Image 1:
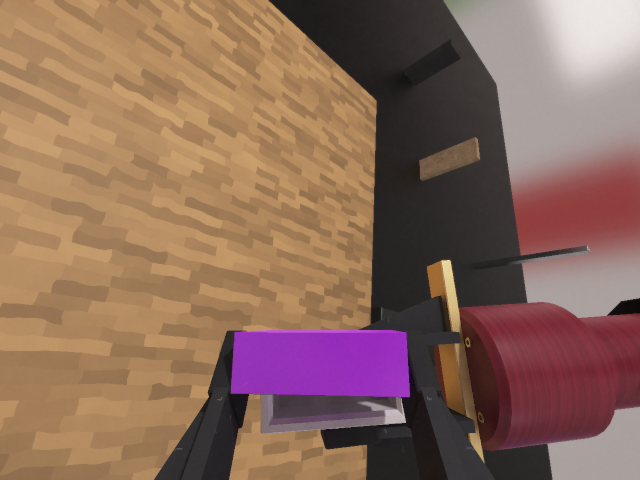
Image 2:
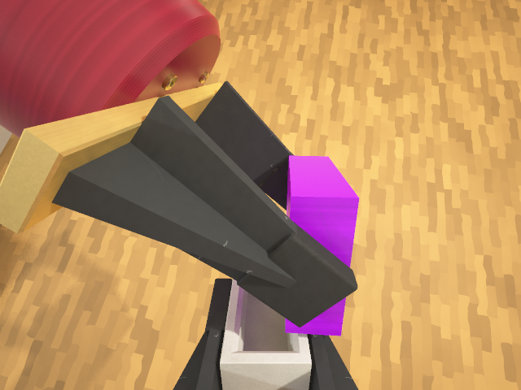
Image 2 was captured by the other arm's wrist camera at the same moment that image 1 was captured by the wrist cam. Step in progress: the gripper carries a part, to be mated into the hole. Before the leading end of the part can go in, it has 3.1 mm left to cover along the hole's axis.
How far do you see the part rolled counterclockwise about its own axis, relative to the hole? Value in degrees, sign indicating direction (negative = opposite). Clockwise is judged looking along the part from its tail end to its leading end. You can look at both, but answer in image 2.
-4

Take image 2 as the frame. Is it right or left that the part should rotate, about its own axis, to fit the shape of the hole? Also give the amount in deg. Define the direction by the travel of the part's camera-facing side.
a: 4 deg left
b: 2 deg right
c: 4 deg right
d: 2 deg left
c

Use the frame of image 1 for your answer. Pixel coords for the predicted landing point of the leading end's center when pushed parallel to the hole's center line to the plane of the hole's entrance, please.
(331, 350)

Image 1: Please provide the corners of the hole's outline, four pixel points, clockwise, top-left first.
(271, 373), (392, 364), (398, 410), (272, 420)

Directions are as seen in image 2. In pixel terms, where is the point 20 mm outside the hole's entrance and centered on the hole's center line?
(265, 251)

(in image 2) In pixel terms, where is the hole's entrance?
(265, 286)

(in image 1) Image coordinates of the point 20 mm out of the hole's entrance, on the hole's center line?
(335, 401)

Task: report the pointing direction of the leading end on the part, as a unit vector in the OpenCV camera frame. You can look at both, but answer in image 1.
[0.10, 0.25, 0.96]

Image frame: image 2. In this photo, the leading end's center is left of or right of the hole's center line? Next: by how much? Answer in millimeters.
Right, 18.3 mm

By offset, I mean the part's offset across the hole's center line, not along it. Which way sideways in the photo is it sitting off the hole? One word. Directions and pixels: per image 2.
right

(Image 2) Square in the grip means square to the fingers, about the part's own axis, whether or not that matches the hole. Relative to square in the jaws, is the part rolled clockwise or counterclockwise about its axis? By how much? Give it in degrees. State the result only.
0 deg

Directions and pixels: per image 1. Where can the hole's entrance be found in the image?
(333, 391)

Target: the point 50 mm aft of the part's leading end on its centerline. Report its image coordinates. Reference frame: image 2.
(314, 174)

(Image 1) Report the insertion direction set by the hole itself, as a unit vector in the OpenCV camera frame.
[0.00, 0.25, 0.97]

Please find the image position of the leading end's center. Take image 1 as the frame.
(331, 350)

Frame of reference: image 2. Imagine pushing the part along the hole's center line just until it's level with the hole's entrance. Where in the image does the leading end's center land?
(306, 287)

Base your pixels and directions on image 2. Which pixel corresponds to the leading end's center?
(306, 281)

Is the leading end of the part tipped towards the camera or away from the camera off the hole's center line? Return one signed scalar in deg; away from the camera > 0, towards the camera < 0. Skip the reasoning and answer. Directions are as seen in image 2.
-6

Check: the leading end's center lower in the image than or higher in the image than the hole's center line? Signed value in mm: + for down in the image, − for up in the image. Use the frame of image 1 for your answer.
-18.3
